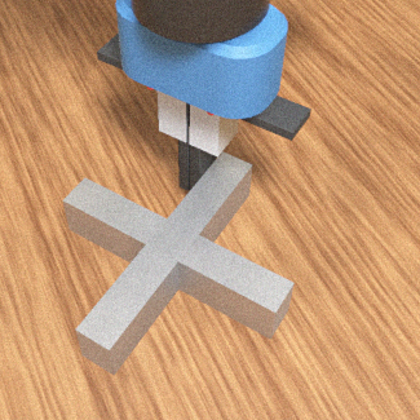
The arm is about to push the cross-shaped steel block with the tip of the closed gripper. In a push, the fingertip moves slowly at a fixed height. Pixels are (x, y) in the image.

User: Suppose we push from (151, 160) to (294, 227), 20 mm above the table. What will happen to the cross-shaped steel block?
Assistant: It slides, and turns clockwise by about 45° (seen from above).
